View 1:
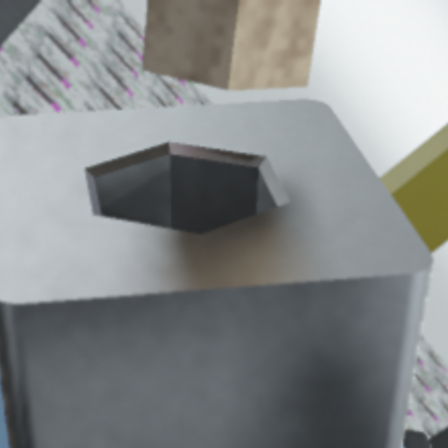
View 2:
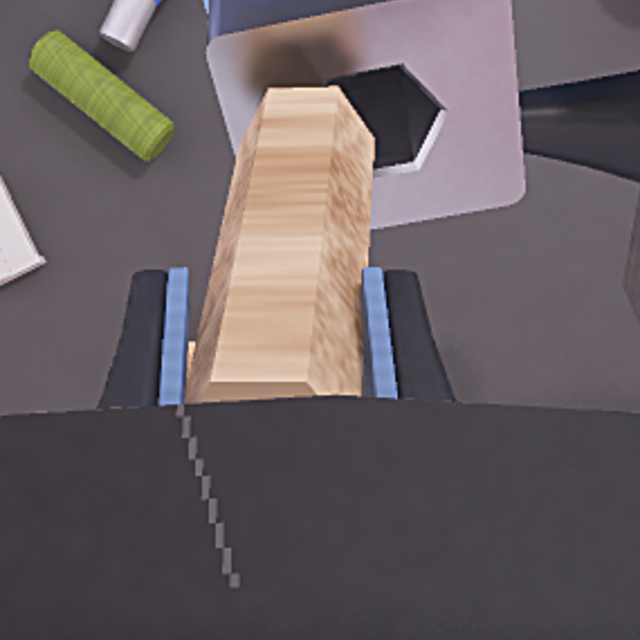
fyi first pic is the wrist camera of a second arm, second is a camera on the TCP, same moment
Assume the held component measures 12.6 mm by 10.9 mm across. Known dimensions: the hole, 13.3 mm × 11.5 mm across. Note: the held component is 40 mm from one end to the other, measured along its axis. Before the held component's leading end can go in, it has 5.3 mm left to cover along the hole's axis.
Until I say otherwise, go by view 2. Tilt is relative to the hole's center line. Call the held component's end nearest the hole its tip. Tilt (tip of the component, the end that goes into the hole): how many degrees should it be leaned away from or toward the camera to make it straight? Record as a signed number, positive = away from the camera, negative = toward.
-6°
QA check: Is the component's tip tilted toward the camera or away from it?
The tip is tilted 6° away from the camera.
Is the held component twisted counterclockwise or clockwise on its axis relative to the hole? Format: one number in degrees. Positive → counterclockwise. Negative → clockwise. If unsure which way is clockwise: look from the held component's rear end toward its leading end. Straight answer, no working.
-7
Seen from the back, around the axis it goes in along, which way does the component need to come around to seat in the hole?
Counterclockwise
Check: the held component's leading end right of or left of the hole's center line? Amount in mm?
6 mm left
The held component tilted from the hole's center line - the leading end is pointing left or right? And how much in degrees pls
6° right
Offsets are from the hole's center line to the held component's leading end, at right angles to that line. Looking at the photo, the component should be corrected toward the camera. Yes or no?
No
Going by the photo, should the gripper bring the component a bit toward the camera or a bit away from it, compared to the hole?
A bit away from the camera, 3 mm.
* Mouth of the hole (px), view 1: (183, 184)
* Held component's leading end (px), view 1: (222, 67)
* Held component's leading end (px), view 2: (306, 140)
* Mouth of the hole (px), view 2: (373, 125)
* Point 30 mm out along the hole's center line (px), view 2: (403, 345)
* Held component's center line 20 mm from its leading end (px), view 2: (289, 267)
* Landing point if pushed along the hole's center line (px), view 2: (304, 107)
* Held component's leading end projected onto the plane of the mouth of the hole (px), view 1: (221, 144)
